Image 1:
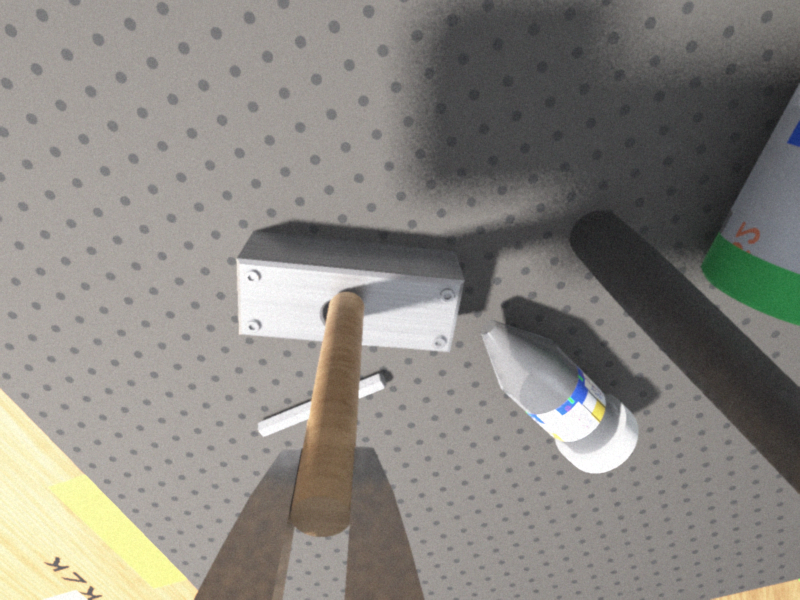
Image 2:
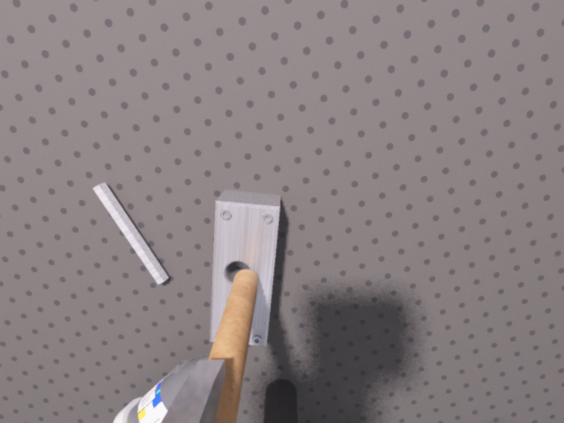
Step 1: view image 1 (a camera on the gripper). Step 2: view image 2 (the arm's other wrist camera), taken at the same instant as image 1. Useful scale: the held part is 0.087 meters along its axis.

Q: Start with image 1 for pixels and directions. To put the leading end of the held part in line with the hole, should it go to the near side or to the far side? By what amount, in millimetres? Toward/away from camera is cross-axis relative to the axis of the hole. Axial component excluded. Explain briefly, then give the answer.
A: Image 1: tip at (346, 307), hole at (339, 315)
Image 2: tip at (246, 280), hole at (237, 273)
Let g be the gap along the axis, d the offset away from image 1's camera, and s the offset to the right in image 1
s ≈ 2.2 mm
In image 1 it looks -3.1 mm out along the axis: 0.51 g + 0.86 d - 0.01 s = -3.1
In image 2 it looks 5.2 mm across the axis (right is positive): -0.99 d + 0.17 s = 5.2
Solving: g = 2.2 mm, d = -4.9 mm
Answer: 4.9 mm to the far side
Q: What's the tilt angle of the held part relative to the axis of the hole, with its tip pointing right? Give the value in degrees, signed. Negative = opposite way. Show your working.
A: Tip at (346, 307)
50 mm back along its center line: (335, 399)
If it were straight, that would be at (335, 399)
The difference has a component of 0.0 px left
At about 3.74 px/mm, that's 0.0 / 3.74 = 0.0 mm
Its tail end leans asin(0.0 / 50) = 0° that way
Answer: 0
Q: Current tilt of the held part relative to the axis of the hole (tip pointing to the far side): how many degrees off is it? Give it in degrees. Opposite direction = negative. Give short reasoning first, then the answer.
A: If it were straight, the held part would be seen about 30° from end-on
It's seen about 30° from end-on
Its tail end leans 30 - 30 = 0°
Answer: 0
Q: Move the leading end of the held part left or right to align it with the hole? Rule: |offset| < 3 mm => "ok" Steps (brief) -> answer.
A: Tip at (346, 307), hole at (339, 315)
Gap along the axis ≈ 2.2 mm
Pushed straight in, it lands at (347, 304)
Its miss has a component of 6.1 px right
Scale that way ≈ 2.79 px/mm
Offset = 6.1 / 2.79 = 2.2 mm
Answer: ok
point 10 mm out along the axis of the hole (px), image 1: (337, 329)
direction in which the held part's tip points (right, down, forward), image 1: [-0.03, -0.48, 0.88]
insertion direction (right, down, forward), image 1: [-0.03, -0.48, 0.88]
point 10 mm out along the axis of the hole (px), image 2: (235, 282)
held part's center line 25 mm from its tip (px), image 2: (240, 307)
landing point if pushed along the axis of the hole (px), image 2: (247, 278)
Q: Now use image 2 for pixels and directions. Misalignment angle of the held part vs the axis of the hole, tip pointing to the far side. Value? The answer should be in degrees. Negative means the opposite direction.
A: 0
